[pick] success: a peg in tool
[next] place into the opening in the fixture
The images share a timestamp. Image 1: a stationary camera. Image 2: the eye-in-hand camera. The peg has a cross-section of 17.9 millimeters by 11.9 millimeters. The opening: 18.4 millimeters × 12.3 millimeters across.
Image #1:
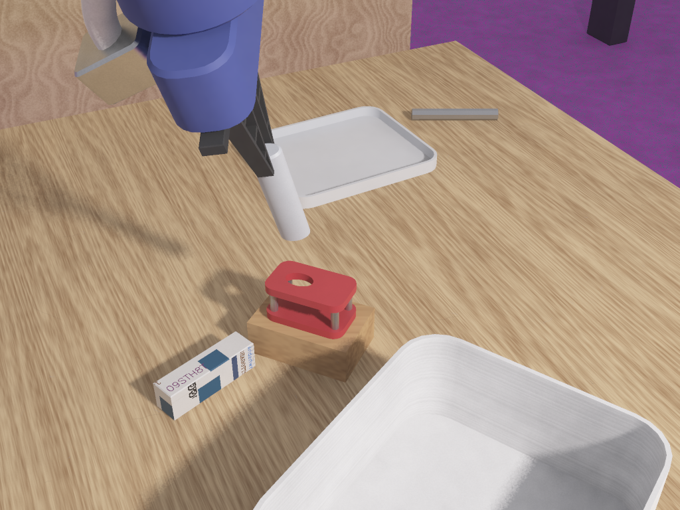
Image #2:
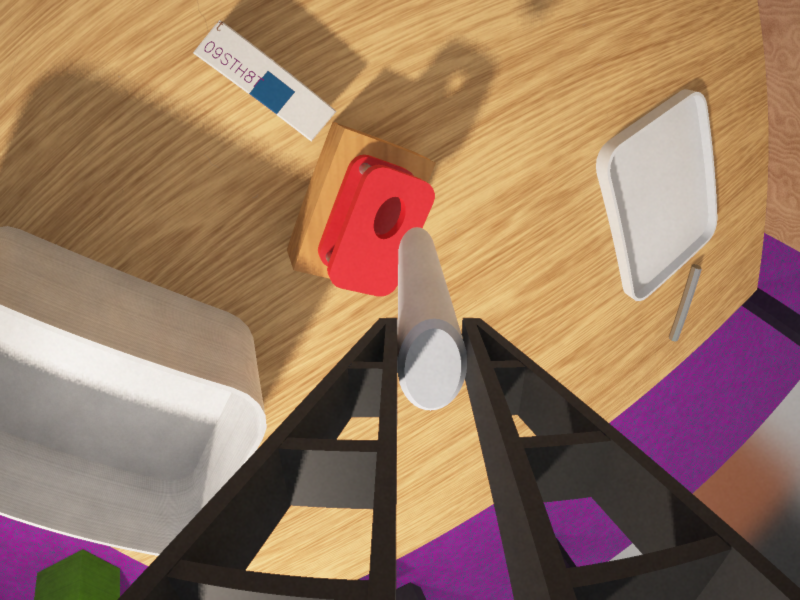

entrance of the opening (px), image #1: (299, 279)
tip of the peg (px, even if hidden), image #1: (295, 233)
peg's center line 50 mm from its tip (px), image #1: (275, 181)
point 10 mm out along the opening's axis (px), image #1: (298, 266)
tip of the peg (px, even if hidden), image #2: (416, 253)
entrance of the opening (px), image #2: (389, 218)
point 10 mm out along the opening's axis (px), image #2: (398, 226)
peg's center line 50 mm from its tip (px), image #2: (425, 312)
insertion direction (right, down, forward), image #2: [-0.34, -0.48, 0.81]
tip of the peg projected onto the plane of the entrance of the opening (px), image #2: (381, 217)
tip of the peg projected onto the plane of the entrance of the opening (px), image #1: (297, 282)
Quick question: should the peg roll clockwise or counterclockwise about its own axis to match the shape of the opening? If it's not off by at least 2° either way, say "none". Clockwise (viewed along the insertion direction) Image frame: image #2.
clockwise
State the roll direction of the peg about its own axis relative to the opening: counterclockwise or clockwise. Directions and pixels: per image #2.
counterclockwise
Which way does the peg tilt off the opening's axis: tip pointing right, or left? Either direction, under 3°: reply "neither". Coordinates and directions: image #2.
right
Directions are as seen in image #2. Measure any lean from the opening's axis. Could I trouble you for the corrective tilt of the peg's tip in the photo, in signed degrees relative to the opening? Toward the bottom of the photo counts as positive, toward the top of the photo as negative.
-9.8°
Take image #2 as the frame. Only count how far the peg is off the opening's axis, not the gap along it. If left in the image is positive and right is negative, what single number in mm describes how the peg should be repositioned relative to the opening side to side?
-3.3 mm
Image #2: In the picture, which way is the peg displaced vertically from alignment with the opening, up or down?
Up
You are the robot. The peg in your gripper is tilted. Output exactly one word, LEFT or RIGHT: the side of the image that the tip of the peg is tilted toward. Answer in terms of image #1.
RIGHT
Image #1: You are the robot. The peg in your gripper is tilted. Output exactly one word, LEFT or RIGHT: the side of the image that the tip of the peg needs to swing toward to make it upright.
LEFT
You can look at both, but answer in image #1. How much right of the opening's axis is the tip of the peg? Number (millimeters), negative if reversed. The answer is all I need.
-1.2
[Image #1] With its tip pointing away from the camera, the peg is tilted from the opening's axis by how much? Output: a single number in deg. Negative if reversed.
19.4
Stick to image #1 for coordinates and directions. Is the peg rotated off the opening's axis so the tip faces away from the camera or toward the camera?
away
